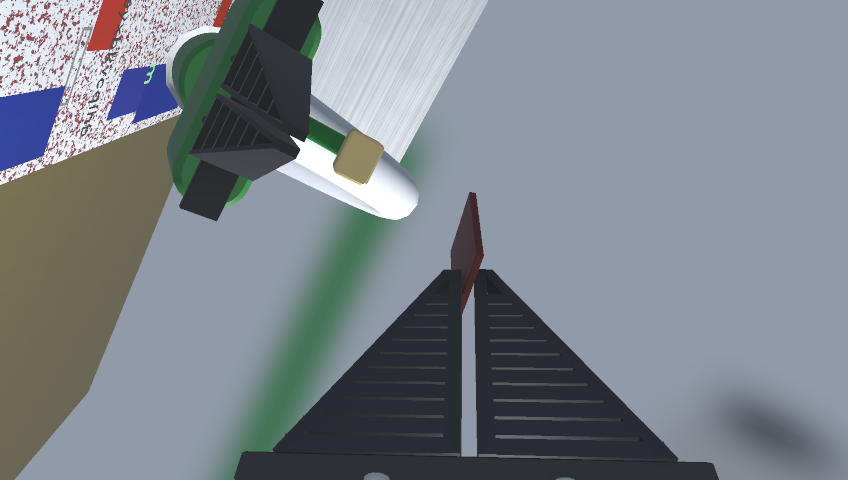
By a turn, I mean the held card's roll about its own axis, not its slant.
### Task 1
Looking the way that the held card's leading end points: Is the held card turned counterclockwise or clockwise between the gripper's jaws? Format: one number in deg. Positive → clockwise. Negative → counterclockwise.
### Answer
16
